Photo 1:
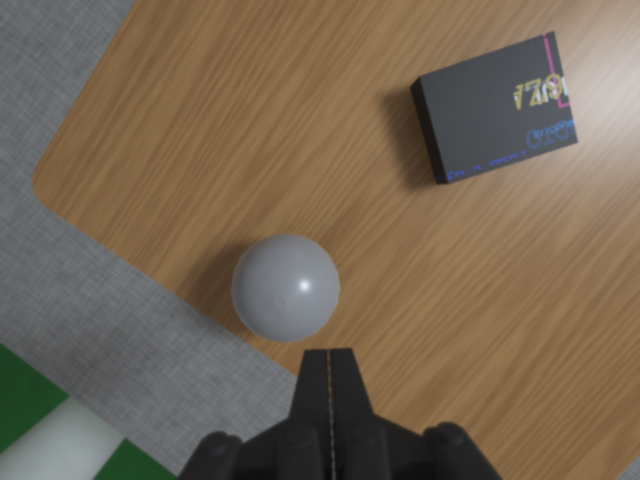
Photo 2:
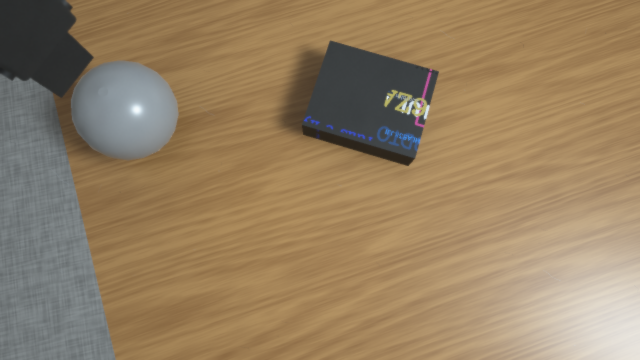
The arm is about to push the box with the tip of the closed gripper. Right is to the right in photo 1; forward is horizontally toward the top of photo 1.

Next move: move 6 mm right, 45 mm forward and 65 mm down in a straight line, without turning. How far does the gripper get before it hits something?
All the way
